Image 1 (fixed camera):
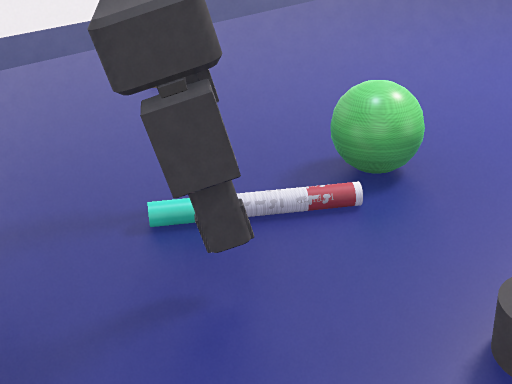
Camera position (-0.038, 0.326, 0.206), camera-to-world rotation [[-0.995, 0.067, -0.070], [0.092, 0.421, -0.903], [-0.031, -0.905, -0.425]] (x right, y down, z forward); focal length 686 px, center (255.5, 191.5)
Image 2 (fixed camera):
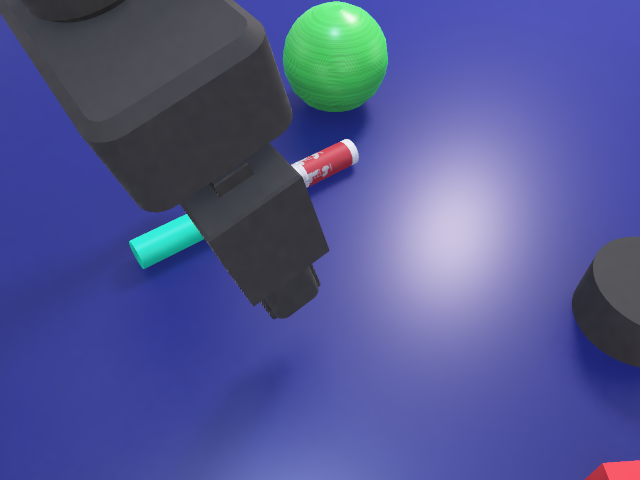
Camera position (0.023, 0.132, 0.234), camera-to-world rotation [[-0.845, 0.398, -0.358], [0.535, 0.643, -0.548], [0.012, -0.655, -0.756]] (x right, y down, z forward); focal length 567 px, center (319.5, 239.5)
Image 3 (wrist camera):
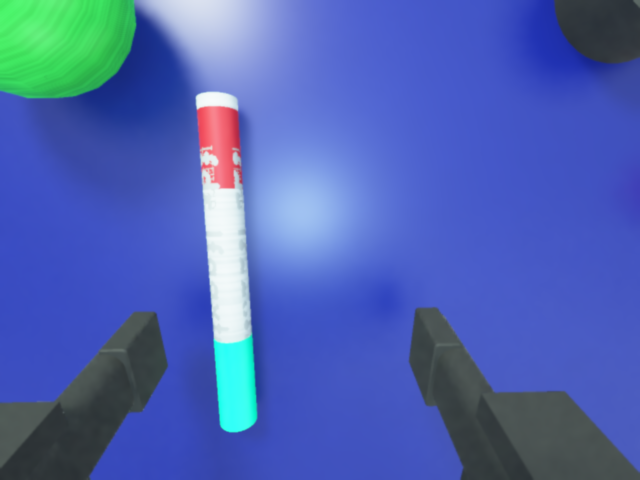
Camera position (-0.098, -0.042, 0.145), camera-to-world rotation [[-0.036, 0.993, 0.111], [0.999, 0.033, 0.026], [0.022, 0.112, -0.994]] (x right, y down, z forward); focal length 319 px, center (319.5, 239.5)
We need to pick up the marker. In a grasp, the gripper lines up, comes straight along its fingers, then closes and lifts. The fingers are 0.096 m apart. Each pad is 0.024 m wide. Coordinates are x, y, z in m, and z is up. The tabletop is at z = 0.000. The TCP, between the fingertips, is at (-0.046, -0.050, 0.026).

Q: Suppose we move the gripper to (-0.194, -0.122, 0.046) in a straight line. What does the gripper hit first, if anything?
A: The ball
